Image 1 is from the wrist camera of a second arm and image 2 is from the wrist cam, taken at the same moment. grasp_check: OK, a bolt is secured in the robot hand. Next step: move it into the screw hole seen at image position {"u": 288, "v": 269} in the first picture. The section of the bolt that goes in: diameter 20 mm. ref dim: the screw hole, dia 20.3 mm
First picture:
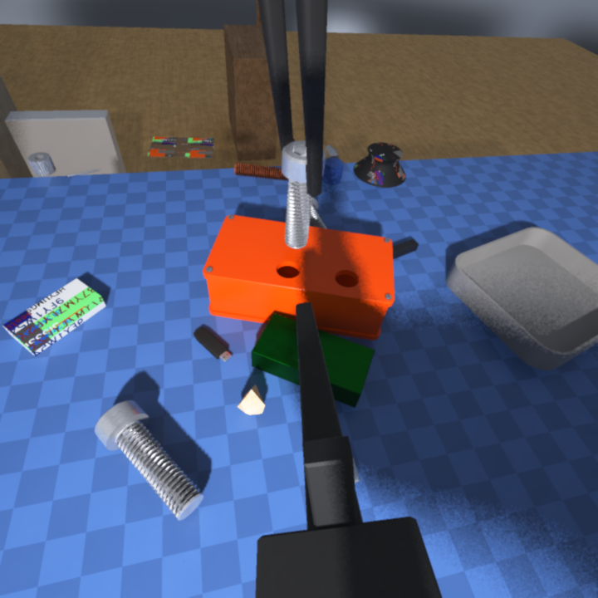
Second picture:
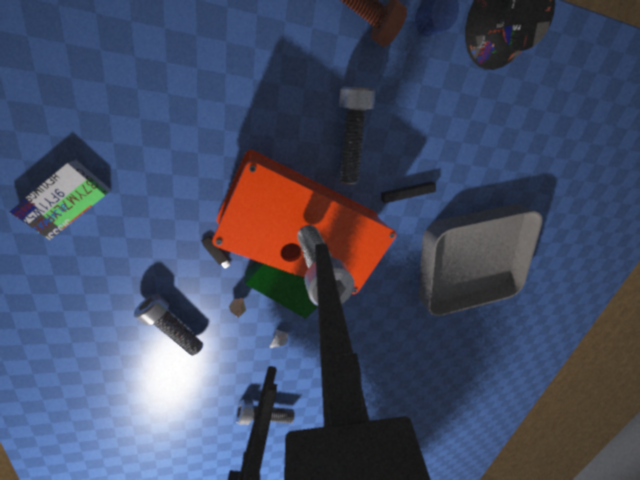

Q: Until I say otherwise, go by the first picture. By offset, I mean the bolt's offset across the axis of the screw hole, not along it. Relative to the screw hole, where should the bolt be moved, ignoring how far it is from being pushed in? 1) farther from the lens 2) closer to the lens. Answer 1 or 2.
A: 2
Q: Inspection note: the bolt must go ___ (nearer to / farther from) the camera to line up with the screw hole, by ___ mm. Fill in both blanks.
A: Nearer to, 25.8 mm
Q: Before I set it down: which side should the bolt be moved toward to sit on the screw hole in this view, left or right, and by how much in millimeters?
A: Left, 4.5 millimeters
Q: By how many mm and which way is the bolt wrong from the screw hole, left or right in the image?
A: 4.5 mm right
